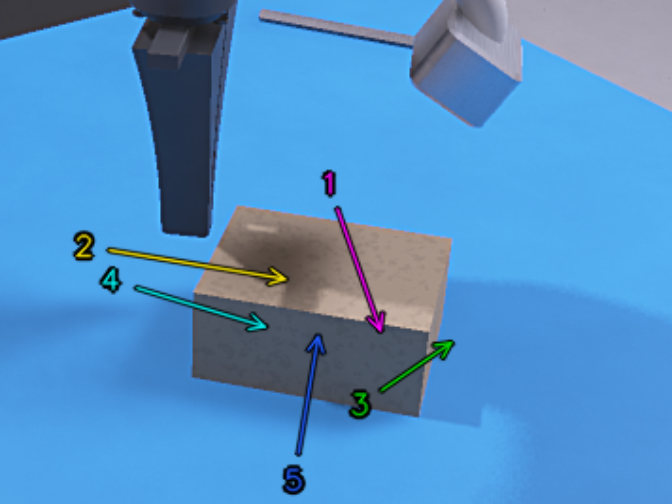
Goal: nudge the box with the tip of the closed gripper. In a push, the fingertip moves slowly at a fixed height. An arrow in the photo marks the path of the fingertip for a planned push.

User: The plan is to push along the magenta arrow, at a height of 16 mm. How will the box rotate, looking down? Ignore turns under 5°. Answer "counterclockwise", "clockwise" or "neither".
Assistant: clockwise
